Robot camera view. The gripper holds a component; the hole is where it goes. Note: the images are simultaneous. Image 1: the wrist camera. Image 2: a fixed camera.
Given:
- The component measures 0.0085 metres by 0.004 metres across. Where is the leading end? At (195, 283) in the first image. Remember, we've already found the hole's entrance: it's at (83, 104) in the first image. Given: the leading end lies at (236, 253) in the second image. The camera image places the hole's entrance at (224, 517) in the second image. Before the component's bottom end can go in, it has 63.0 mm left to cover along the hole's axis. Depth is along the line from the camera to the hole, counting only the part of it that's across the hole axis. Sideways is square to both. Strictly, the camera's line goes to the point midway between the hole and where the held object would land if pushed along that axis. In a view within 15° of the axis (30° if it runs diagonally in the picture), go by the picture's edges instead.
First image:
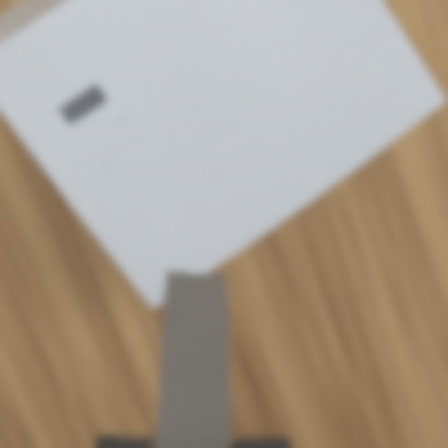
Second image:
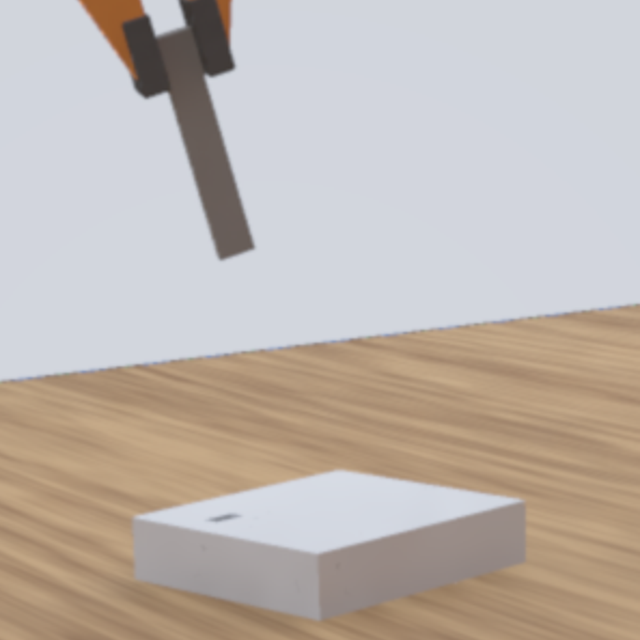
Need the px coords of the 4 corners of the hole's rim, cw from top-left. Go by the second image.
(204, 519), (231, 513), (243, 515), (216, 522)
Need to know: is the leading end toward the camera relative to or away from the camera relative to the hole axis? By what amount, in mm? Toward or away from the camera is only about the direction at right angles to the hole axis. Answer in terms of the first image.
Away, 8.1 mm
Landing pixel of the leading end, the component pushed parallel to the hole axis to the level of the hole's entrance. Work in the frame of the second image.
(246, 522)
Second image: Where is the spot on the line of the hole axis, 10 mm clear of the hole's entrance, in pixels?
(222, 476)
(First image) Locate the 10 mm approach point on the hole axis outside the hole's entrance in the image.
(93, 122)
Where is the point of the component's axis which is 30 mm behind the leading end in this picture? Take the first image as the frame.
(193, 412)
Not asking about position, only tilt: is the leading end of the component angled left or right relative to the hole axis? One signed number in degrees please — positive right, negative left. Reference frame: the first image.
17
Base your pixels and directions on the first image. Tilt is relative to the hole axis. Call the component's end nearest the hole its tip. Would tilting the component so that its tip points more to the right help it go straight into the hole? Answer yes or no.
no
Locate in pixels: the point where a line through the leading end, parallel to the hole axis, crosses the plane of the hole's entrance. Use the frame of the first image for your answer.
(105, 138)
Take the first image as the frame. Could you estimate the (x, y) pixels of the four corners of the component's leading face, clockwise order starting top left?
(165, 271), (226, 272), (226, 295), (165, 294)
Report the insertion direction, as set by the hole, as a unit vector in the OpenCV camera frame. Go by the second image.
[0.04, 0.98, 0.21]
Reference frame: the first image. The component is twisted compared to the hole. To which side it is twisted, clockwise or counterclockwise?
Clockwise
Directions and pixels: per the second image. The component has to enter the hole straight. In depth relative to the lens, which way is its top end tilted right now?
Toward the lens
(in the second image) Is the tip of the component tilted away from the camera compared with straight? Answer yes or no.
yes
